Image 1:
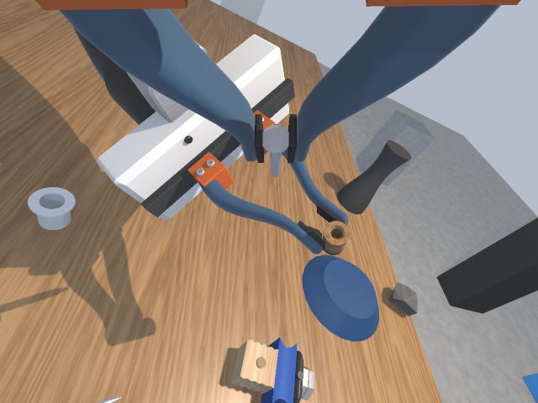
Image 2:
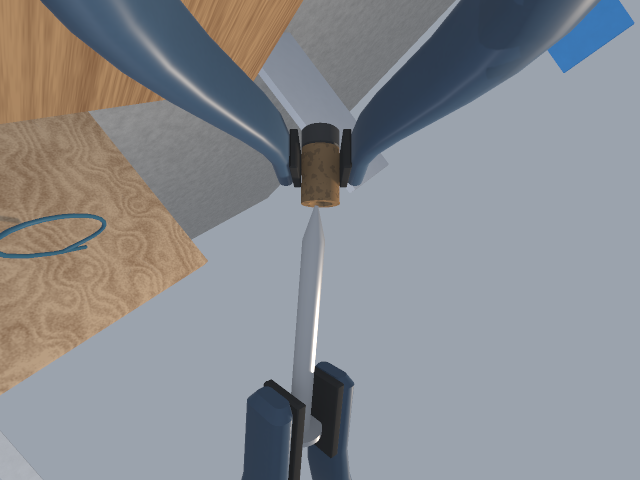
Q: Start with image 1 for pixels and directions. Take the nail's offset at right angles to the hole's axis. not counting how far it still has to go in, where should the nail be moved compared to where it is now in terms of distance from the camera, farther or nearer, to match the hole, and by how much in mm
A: nearer, 27.7 mm
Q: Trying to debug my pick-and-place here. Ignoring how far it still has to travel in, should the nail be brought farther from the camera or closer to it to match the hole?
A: Closer
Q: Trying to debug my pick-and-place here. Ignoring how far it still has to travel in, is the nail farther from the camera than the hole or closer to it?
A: Farther
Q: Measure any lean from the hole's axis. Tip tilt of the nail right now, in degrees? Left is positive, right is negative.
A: +6°
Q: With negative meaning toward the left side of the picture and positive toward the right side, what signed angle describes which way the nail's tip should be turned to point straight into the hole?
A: +6°
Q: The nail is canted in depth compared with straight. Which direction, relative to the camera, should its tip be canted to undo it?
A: Toward the camera
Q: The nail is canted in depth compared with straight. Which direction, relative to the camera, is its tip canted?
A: Away from the camera
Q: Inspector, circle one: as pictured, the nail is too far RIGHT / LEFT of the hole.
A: Left
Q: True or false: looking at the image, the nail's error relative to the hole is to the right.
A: False
